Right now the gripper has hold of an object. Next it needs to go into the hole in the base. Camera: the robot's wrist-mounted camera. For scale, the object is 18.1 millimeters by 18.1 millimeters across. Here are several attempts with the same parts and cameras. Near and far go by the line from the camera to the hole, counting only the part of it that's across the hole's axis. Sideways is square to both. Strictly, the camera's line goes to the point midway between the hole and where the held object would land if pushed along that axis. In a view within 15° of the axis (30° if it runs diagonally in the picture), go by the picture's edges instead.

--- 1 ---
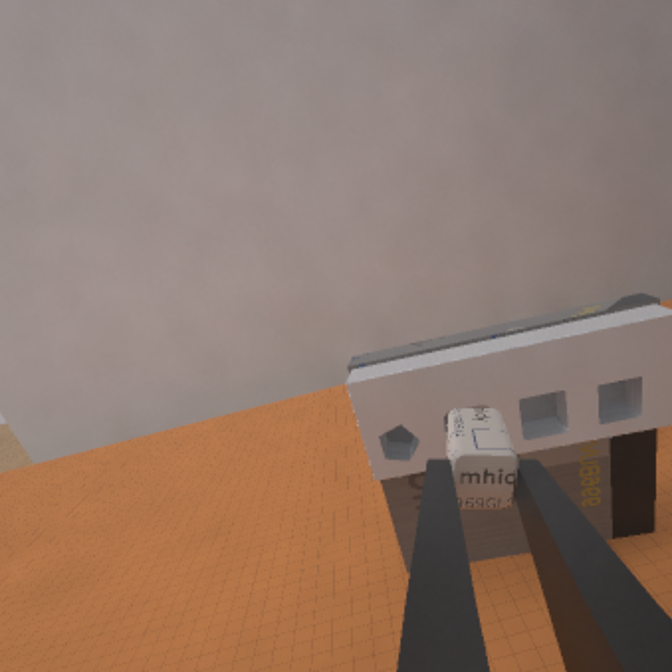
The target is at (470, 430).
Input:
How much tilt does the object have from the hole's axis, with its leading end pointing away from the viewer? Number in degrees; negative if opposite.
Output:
1
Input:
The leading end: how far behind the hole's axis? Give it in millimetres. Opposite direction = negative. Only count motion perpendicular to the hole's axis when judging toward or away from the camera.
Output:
-12
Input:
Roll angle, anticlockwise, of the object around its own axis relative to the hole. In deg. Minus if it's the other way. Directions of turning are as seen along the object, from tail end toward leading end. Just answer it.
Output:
-12
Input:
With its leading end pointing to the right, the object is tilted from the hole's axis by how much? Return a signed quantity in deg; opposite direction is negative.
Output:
1

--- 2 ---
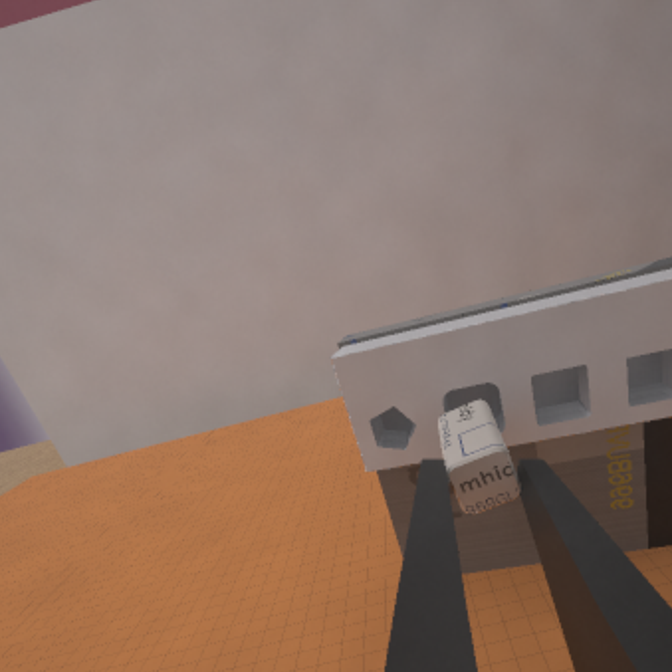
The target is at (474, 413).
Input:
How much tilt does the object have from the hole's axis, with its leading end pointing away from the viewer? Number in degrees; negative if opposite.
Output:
-5
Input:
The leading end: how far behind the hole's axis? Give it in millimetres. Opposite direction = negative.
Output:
3
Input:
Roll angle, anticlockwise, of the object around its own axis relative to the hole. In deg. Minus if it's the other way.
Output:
10
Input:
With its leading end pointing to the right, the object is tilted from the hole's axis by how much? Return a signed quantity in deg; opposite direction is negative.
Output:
-6

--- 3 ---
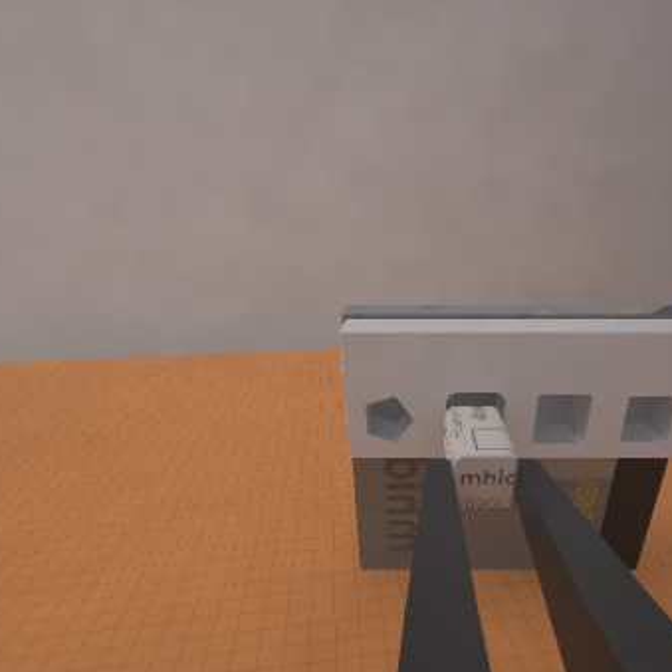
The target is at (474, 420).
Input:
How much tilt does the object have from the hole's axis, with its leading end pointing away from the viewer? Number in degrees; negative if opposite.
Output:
0
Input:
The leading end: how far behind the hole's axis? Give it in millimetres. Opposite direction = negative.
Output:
2
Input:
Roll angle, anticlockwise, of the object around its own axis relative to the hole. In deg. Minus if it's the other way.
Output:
0
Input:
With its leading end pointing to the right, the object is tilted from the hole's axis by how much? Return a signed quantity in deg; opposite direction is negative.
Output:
0

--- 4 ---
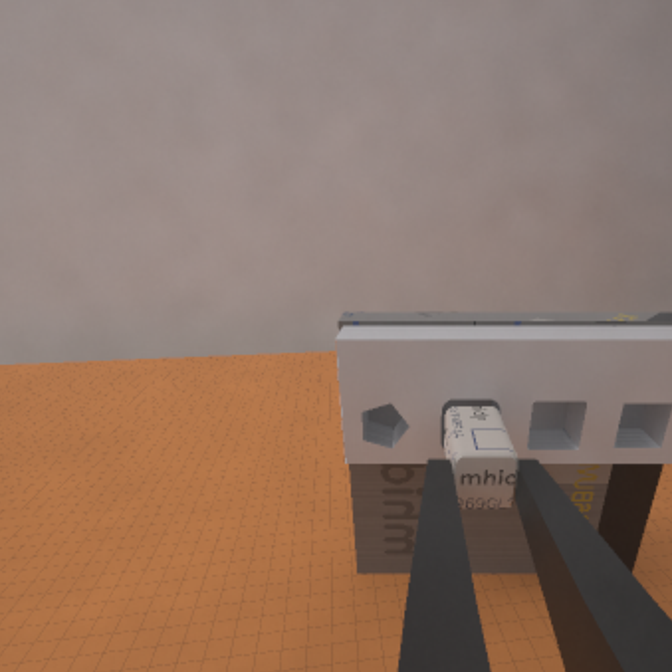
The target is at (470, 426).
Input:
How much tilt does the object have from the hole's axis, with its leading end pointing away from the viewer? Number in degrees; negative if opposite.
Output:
0
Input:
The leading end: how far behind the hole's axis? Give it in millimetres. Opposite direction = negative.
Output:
0
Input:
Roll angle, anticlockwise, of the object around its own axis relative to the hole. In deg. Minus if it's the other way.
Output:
0
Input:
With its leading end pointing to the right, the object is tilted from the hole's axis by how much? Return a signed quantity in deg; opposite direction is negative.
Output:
0

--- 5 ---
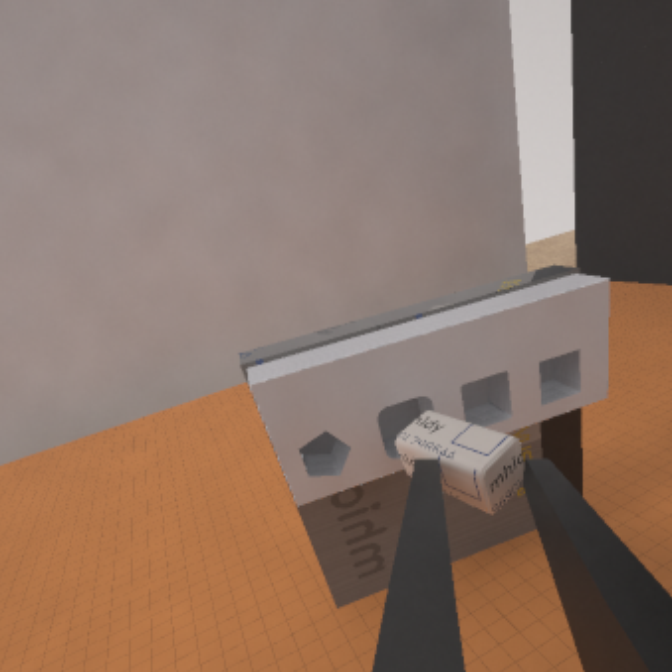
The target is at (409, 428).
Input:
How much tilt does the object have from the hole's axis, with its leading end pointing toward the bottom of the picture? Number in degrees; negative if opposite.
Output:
2
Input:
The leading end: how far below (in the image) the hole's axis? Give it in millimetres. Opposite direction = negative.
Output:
2
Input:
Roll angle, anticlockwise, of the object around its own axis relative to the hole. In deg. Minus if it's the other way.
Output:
10
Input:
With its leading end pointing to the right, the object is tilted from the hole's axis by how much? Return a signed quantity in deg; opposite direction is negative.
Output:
-24

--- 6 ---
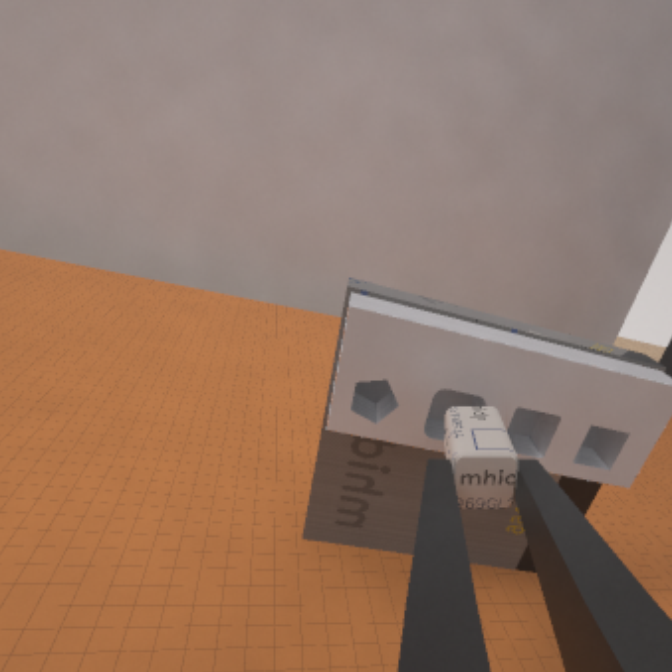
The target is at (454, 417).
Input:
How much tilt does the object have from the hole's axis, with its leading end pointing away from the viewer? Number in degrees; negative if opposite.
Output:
4
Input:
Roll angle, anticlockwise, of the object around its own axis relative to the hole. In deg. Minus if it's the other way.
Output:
15
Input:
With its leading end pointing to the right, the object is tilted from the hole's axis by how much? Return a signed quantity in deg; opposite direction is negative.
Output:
3
